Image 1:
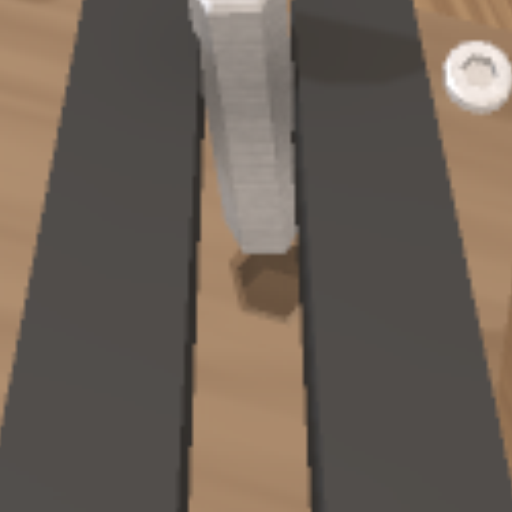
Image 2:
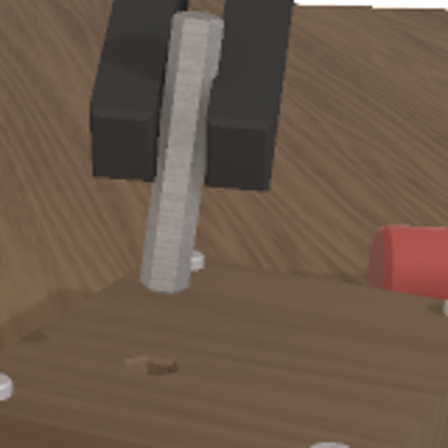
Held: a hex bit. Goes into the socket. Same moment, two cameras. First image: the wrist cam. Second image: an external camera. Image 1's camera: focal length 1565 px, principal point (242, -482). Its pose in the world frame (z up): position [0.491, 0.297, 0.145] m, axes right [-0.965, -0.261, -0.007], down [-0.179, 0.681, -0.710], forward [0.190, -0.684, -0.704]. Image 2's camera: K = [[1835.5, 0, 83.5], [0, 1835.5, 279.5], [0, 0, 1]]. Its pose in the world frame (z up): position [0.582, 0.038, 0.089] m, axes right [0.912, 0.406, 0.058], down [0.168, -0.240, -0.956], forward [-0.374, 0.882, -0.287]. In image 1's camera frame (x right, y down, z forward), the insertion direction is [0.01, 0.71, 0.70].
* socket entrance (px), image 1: (275, 274)
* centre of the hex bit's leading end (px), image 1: (264, 219)
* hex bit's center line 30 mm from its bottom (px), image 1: (239, 16)
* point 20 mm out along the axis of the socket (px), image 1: (277, 173)
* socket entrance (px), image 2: (150, 365)
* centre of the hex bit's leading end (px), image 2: (163, 287)
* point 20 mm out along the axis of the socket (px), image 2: (161, 217)
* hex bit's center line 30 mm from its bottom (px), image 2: (193, 59)
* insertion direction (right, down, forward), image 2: [-0.06, 0.96, 0.29]
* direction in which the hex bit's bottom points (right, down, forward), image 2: [-0.11, 0.94, 0.34]
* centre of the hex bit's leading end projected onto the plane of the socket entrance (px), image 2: (157, 366)
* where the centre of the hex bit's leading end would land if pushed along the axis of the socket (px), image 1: (264, 271)
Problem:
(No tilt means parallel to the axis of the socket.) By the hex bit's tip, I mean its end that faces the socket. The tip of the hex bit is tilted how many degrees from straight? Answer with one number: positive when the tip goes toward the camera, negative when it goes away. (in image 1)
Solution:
+2°
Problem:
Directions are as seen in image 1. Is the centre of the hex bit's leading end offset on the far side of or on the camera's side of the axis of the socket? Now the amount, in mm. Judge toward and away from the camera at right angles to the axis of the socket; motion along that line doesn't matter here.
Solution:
far side, 0.2 mm
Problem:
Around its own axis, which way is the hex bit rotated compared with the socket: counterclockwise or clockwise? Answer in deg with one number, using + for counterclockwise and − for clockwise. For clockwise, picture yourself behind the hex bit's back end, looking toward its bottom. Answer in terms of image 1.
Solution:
15
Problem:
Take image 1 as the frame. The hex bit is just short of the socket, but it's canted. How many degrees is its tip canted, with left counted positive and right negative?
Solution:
-3°
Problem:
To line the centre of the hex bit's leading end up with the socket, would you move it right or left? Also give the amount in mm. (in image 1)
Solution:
right, 0.9 mm
